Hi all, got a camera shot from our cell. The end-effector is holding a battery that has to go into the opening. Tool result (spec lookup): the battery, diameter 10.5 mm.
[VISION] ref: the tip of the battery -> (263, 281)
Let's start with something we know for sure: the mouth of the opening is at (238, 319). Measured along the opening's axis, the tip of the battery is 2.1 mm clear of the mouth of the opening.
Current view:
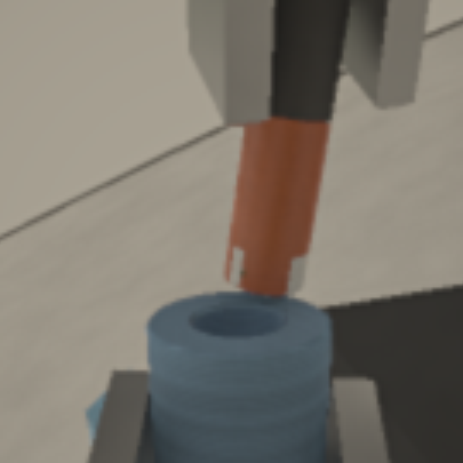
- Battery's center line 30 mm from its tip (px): (299, 50)
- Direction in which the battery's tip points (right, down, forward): [-0.14, 0.92, 0.36]
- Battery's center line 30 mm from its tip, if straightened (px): (263, 46)
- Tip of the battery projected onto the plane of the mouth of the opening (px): (263, 296)
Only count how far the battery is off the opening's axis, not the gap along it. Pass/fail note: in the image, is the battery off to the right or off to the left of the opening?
Off to the right
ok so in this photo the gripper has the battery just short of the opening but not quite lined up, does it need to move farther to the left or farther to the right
farther to the left
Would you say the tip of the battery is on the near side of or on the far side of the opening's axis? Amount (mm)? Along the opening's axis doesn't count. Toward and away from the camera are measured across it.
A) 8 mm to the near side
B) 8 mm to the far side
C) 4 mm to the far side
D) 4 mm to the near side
B
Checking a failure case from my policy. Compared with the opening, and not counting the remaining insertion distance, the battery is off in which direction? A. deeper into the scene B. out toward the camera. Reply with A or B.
A
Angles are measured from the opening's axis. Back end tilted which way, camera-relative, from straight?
Toward the camera.
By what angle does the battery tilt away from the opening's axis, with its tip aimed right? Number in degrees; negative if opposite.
-8
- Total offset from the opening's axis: 9 mm
